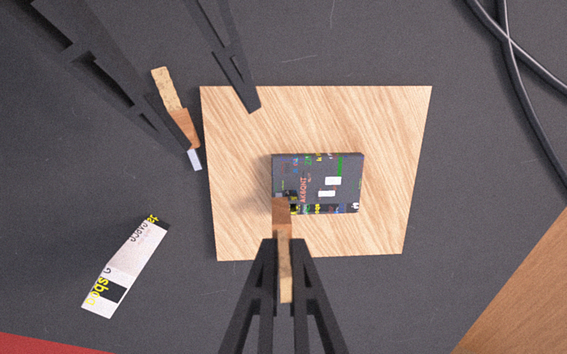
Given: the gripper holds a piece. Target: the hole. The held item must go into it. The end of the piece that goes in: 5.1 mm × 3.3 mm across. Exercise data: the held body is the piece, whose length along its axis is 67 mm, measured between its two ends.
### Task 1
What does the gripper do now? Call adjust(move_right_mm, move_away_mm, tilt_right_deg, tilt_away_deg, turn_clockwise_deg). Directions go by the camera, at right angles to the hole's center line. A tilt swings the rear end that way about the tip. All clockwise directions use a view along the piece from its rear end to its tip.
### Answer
adjust(7.2, 18.9, 1, 2, 0)
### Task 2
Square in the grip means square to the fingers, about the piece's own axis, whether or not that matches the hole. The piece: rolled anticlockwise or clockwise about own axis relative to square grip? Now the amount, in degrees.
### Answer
Unclear from this view: probably between 7° clockwise and 26° anticlockwise. I'd look again from closer, or from another side.
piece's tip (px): [278, 197]
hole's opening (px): [293, 207]
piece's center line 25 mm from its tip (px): [280, 219]
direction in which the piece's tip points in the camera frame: [-0.05, -0.31, 0.95]
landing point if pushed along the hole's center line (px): [276, 181]
